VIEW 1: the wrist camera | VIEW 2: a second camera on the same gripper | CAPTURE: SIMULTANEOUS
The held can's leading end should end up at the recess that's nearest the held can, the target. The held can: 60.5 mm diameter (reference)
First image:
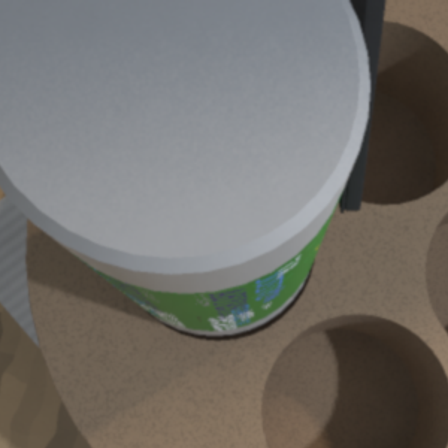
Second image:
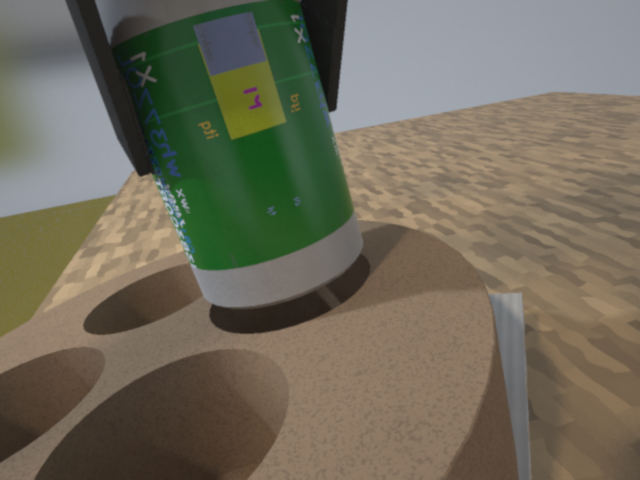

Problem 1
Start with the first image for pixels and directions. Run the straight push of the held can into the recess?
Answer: Yes. It's lined up and straight, so push it straight in.
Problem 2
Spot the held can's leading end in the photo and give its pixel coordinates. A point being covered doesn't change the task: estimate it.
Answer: [215, 236]
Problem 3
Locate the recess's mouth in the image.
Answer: [217, 243]
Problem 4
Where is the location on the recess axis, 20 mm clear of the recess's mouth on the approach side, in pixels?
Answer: [213, 226]
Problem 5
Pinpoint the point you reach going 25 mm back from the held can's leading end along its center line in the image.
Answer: [208, 213]
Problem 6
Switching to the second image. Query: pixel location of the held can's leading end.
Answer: [284, 266]
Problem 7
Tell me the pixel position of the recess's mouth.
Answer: [289, 284]
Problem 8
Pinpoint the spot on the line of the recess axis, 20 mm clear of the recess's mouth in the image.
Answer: [273, 236]
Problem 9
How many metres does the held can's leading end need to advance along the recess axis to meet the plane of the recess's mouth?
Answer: 0.0076 m
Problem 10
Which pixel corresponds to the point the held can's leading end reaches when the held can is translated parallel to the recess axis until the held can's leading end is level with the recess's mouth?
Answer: [290, 284]
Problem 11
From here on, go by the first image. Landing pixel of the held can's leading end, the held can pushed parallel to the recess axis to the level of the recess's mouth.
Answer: [216, 242]
